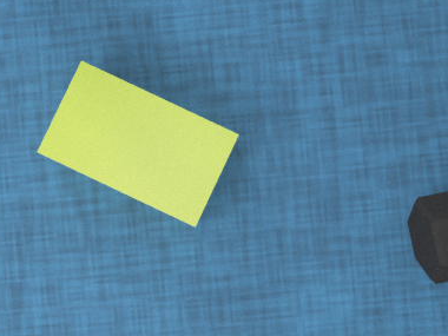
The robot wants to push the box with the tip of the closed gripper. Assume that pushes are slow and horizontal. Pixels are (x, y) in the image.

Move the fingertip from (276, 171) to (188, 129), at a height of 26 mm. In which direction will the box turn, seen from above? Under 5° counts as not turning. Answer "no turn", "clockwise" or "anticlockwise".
anticlockwise
